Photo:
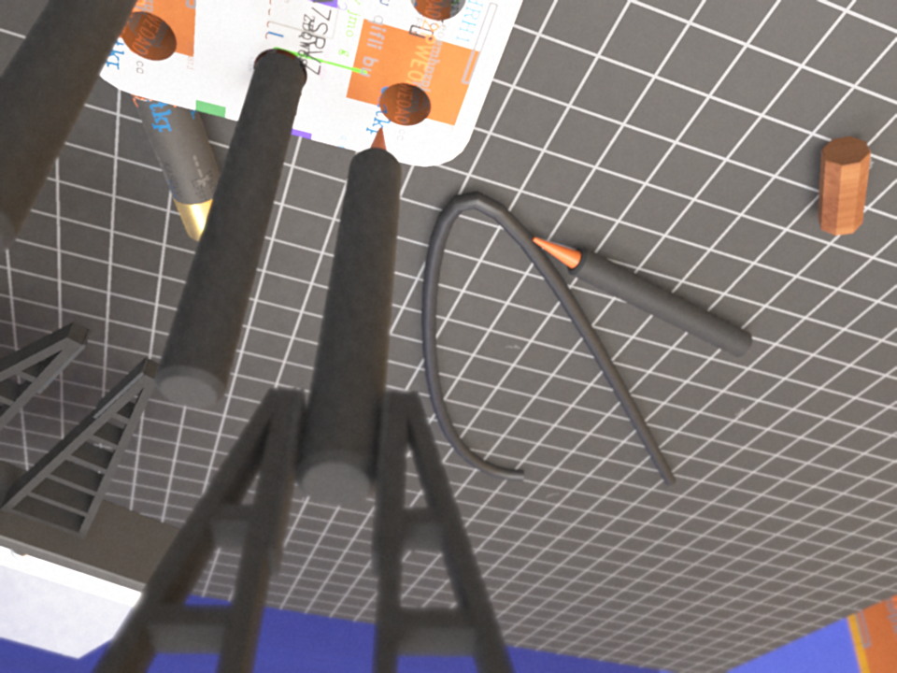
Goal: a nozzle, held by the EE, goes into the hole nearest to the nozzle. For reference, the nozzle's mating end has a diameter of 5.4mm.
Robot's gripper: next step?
Swing the nozzle's tail end 13 deg farther from the camera, pivoting on its leading end. Shift the nozzle 4 mm right and 3 mm closer to the camera. Then guide it straight in.
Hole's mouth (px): (405, 105)
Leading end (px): (380, 129)
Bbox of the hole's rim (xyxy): [379, 82, 431, 126]
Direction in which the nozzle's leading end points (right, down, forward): [-0.02, -0.64, 0.77]
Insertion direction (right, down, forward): [0.04, -0.79, 0.62]
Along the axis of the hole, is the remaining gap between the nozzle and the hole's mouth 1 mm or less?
No
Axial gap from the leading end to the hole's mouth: 5 mm
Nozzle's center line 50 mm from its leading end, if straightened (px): (350, 329)
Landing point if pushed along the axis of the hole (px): (383, 114)
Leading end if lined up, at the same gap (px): (403, 120)
